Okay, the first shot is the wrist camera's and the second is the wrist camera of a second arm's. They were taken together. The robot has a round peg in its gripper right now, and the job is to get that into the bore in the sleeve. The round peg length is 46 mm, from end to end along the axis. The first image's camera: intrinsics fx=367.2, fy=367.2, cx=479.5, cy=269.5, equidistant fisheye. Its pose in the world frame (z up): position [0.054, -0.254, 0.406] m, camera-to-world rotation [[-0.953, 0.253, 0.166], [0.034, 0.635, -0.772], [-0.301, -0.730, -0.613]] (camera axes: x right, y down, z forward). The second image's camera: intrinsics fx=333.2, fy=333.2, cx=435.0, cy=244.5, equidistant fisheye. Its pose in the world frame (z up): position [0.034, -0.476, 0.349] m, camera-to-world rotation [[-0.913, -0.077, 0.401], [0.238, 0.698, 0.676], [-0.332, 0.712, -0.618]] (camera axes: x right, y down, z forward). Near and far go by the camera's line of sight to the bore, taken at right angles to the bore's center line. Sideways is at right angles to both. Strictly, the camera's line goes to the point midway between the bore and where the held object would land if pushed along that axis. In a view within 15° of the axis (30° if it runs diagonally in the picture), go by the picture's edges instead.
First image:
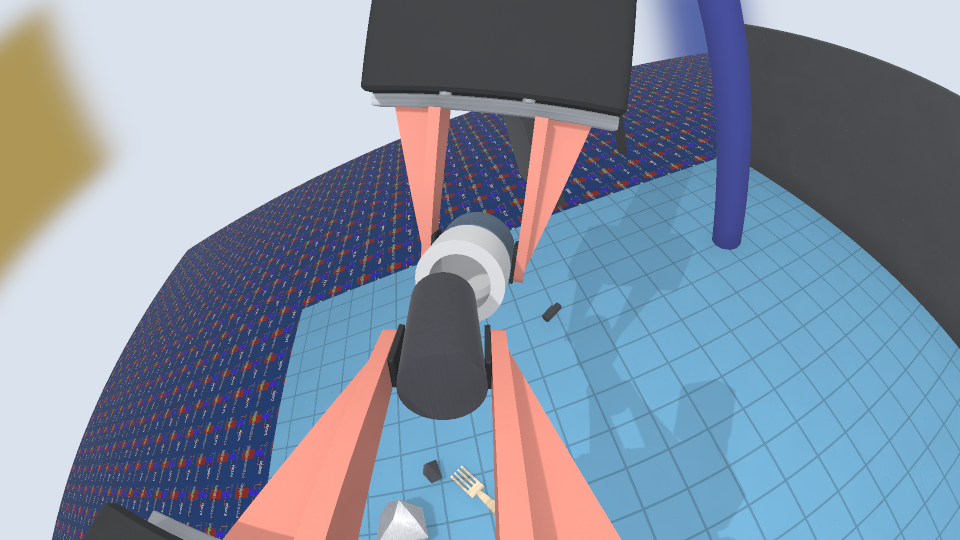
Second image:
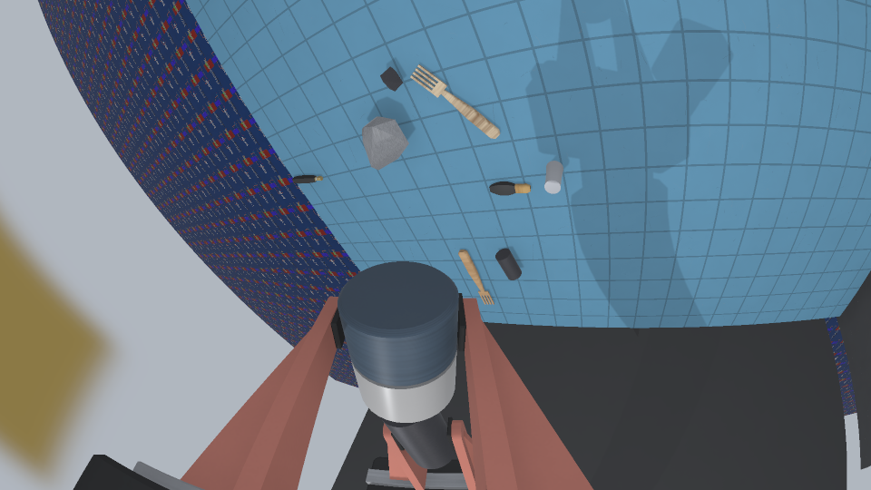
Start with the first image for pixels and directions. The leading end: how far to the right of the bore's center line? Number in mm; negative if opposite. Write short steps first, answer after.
Leading end at (443, 301), bore at (459, 284)
Gap along the axis ≈ 15.1 mm
Pushed straight in, it lands at (453, 283)
Its miss has a component of 5.2 px to the left
Scale that way ≈ 2.54 px/mm
Offset = 5.2 / 2.54 = 2.0 mm
Final answer: -2.0
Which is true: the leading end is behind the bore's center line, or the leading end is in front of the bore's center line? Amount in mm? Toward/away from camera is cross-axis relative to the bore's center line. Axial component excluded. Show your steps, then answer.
The first image: leading end at (443, 301), bore at (459, 284)
The second image: leading end at (404, 403), bore at (407, 382)
Let g be the gap along the axis, d the offset away from the first image's camera, and s the offset to the right in the first image
s ≈ -2.1 mm
In the first image it looks 8.2 mm out along the axis: 0.48 g + 0.88 d + 0.01 s = 8.2
In the second image it looks 8.7 mm out along the axis: 0.61 g - 0.77 d - 0.17 s = 8.7
Solving: g = 15.1 mm, d = 1.1 mm
Final answer: 1.1 mm behind
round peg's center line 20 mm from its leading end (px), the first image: (442, 333)
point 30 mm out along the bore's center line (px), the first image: (438, 323)
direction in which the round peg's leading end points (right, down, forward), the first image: [-0.08, -0.42, 0.91]
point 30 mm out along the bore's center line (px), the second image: (412, 421)
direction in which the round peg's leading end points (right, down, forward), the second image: [-0.26, -0.84, -0.47]
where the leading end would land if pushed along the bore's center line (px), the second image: (401, 382)
